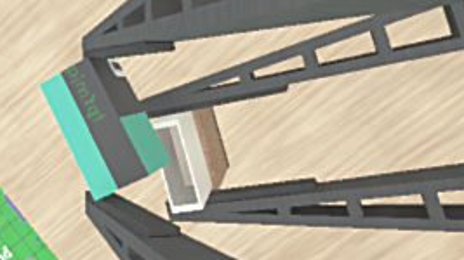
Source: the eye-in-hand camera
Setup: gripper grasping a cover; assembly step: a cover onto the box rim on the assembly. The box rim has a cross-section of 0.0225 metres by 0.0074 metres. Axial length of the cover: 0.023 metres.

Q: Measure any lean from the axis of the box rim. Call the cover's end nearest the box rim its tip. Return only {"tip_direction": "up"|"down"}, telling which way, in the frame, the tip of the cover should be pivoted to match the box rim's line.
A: {"tip_direction": "up"}
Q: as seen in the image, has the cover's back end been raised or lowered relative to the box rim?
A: it's been raised.
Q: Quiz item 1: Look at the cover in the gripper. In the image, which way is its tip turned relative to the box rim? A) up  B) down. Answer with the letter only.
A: B
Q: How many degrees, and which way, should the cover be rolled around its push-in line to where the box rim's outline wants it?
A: 14° clockwise.
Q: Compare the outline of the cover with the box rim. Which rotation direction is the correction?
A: Clockwise
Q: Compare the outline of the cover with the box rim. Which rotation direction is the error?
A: Counterclockwise
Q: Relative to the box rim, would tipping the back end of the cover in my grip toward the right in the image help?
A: Yes
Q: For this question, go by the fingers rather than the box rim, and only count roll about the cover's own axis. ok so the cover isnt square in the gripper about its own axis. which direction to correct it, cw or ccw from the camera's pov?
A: cw
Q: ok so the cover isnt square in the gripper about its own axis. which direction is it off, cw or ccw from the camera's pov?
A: ccw
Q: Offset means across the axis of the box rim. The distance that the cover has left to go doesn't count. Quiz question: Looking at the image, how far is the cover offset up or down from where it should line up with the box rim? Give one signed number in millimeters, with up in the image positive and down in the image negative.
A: +10.6 mm
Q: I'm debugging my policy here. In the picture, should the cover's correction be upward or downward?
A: Downward
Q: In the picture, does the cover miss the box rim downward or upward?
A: It misses upward in the picture.
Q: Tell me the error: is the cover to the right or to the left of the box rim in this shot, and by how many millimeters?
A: To the left, 13.4 millimeters
